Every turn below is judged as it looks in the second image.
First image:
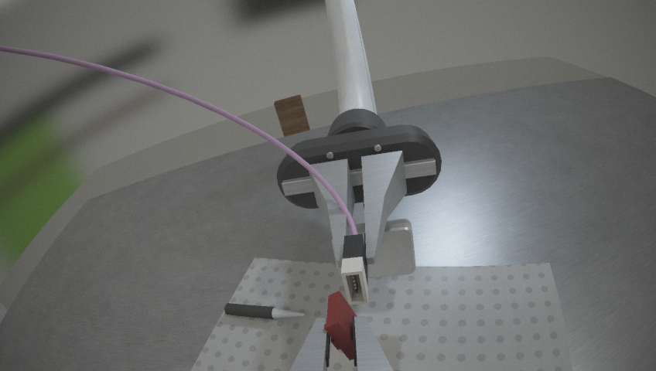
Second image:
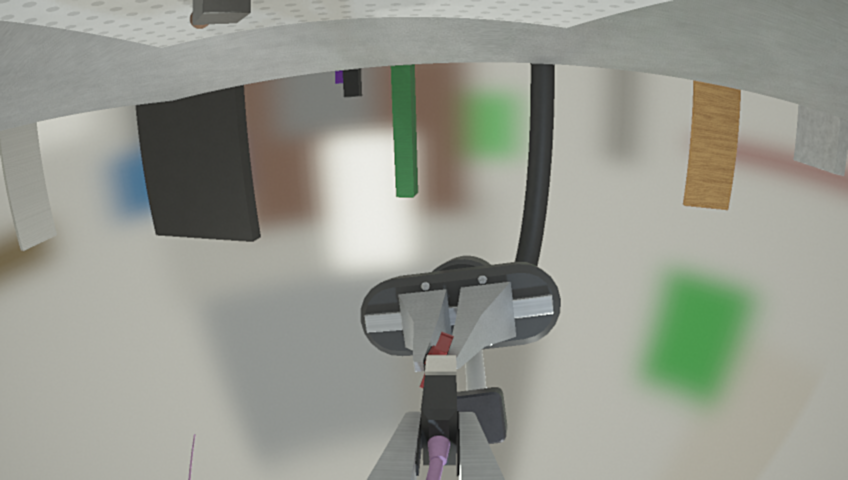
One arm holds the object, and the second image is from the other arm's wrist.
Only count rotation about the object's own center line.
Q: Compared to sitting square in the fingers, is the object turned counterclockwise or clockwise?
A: Clockwise
